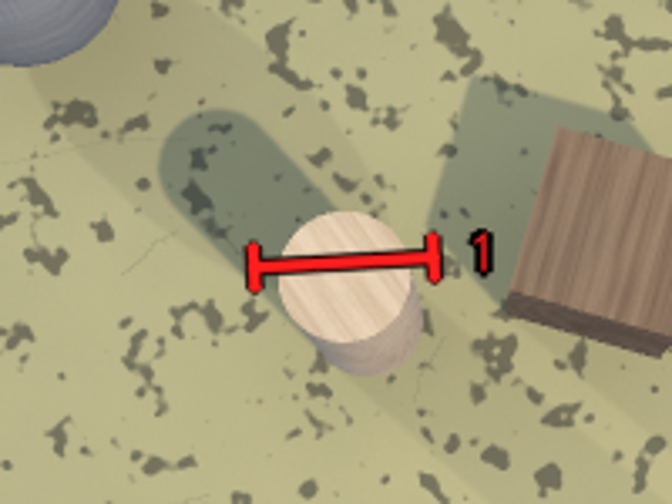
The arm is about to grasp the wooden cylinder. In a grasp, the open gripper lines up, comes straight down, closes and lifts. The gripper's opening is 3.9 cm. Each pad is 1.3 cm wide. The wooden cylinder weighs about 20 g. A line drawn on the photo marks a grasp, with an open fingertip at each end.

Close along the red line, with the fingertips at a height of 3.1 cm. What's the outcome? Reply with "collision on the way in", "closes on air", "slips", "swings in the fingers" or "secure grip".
secure grip
